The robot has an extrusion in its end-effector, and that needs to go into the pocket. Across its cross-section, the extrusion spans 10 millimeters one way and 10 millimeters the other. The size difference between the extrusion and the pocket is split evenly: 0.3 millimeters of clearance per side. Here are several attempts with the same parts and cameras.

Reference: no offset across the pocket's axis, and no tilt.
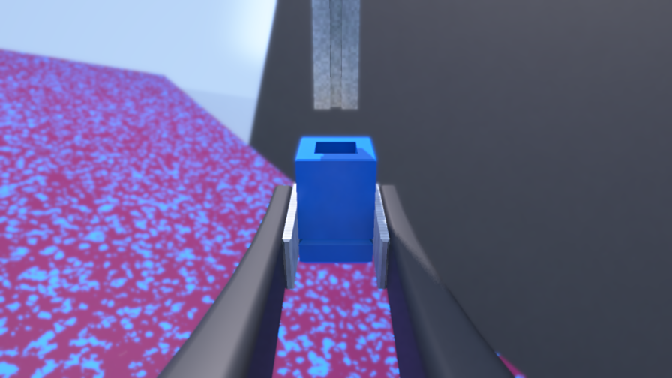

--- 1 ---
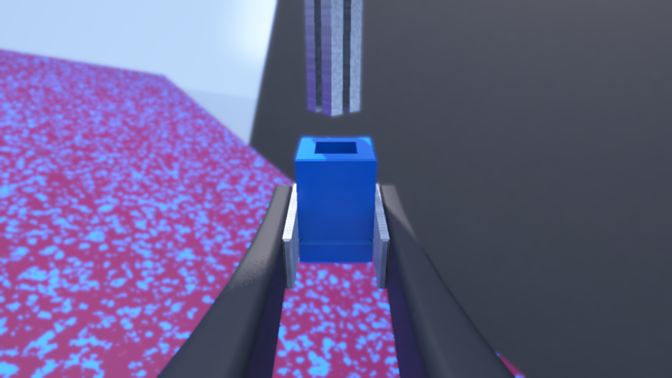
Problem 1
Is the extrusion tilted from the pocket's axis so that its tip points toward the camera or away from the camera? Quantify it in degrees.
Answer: 0°
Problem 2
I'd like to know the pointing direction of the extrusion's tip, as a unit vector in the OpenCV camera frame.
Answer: [0.00, 0.92, 0.39]

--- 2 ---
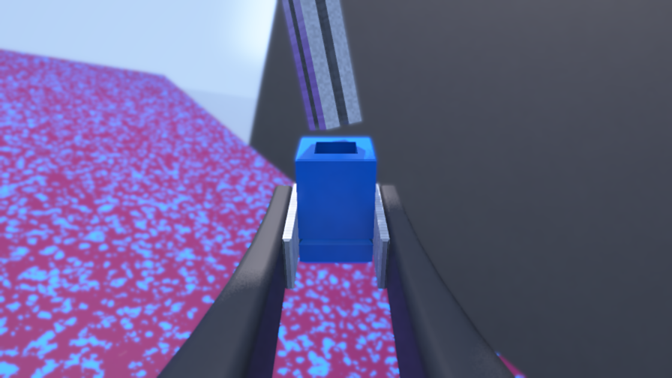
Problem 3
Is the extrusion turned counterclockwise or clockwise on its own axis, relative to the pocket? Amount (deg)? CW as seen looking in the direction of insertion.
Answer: counterclockwise, 29°
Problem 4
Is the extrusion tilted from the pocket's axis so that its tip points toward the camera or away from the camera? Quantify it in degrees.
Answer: toward, 10°
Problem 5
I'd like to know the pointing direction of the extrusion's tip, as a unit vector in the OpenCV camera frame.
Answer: [0.20, 0.96, 0.22]
